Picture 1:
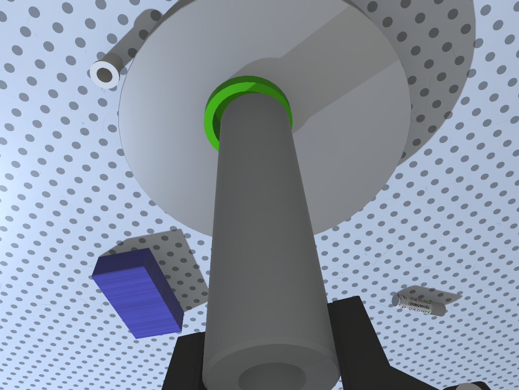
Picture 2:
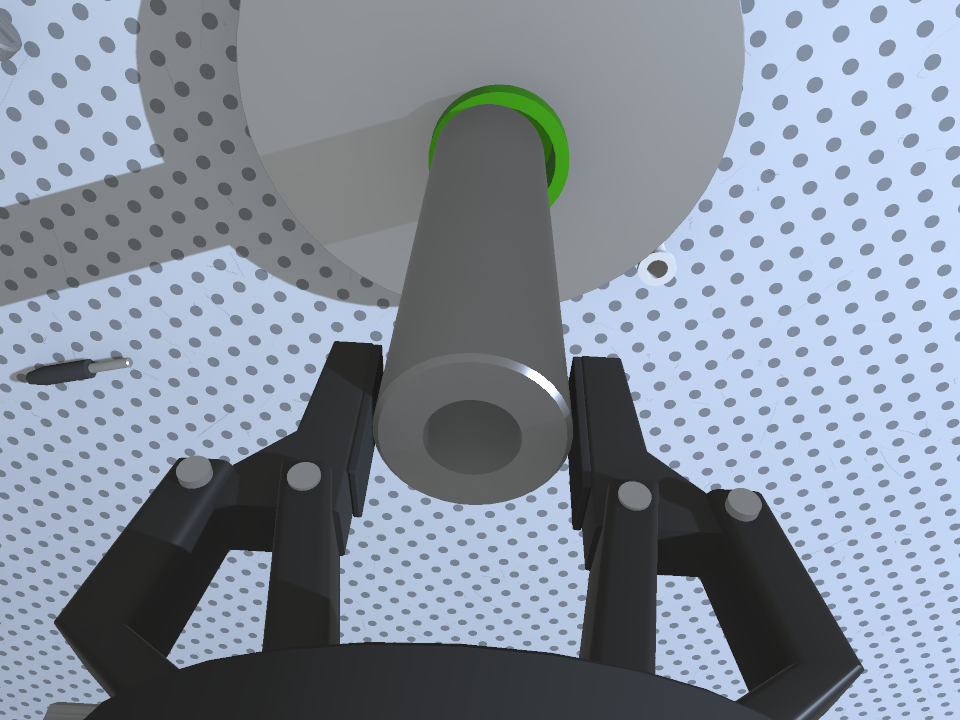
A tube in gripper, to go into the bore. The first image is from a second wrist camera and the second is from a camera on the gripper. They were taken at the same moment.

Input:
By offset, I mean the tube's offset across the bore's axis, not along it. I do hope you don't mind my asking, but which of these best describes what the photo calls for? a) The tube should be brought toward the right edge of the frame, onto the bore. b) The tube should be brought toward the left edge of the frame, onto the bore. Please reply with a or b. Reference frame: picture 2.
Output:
a

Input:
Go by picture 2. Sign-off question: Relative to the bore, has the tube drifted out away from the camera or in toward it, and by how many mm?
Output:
In toward the camera, 1 mm
